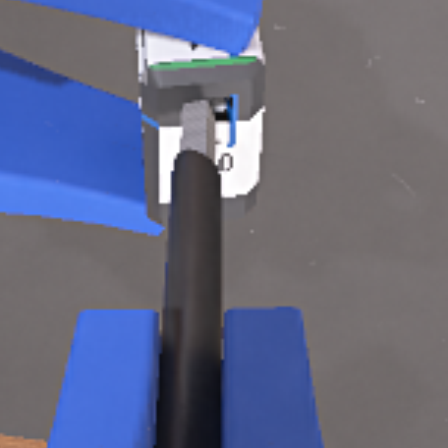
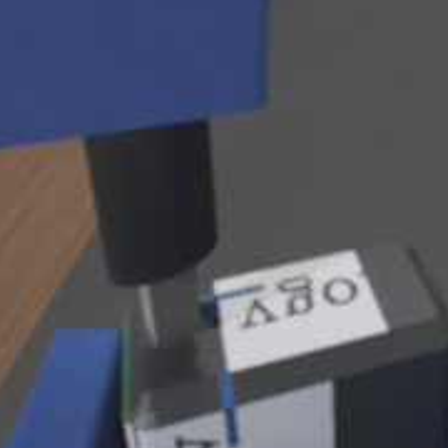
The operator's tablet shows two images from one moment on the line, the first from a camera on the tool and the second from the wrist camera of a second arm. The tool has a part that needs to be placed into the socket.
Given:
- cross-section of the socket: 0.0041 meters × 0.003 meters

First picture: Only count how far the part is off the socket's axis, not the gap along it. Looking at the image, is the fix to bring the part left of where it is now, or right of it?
The fix is to bring it right.
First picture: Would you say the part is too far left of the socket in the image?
Yes
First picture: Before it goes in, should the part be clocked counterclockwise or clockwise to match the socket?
clockwise
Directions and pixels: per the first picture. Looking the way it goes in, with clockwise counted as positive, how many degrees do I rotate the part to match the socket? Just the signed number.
+17
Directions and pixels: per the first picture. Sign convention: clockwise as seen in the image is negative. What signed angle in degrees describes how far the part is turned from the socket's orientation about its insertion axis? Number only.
17
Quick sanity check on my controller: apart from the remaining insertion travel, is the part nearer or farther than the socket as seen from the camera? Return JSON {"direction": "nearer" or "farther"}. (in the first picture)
{"direction": "nearer"}
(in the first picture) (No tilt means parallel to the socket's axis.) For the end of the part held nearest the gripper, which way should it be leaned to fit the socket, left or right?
right
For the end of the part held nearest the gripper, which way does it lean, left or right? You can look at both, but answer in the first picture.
left
